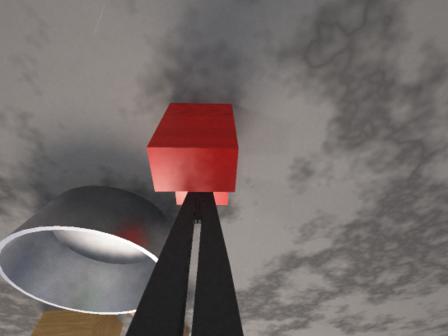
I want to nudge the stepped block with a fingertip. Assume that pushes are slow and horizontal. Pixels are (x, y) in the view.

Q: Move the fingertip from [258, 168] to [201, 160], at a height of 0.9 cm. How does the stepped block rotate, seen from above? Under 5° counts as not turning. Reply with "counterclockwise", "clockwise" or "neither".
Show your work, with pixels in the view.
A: In the view, it goes mostly left.
The center of mass is at [199, 154]. Projected to the push's height, it's at [201, 145].
The push's line passes below the center of mass.
Pushing left, below the center of mass, turns it clockwise.
Answer: clockwise
